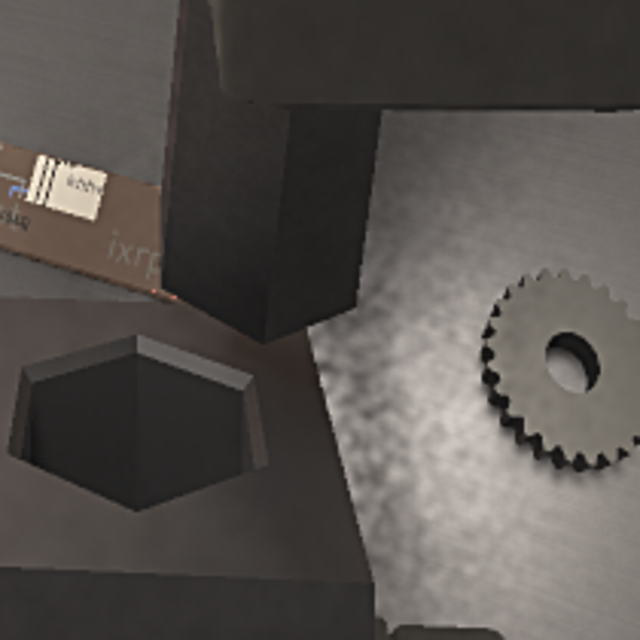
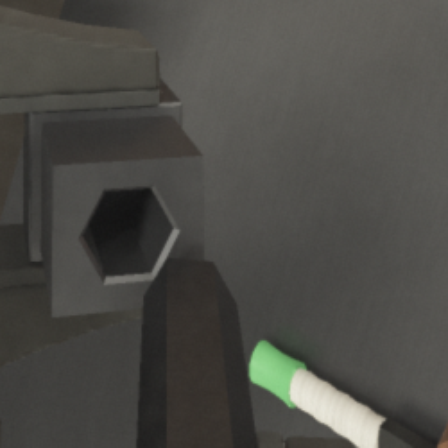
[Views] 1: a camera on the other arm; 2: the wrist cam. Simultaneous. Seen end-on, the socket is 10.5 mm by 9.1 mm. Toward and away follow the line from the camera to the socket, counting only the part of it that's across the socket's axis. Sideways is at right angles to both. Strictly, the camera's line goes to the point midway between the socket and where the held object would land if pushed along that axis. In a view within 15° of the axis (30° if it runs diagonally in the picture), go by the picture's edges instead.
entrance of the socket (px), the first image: (137, 412)
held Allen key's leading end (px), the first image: (251, 267)
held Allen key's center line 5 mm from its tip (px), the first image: (262, 170)
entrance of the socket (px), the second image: (129, 234)
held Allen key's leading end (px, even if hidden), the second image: (189, 296)
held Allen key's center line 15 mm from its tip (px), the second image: (195, 418)
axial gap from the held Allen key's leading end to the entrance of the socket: 3 mm
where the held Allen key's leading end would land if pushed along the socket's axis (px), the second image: (181, 279)
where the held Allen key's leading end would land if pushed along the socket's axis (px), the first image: (251, 337)
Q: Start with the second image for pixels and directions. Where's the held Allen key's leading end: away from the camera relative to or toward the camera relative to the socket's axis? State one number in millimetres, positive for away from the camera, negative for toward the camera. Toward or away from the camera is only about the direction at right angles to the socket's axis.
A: 7
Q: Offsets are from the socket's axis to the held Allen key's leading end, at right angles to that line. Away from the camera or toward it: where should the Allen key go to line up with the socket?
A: Toward it
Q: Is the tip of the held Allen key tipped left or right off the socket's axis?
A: right
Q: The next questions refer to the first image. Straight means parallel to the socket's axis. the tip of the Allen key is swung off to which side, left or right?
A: left
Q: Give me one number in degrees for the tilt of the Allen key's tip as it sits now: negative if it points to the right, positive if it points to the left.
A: +5°
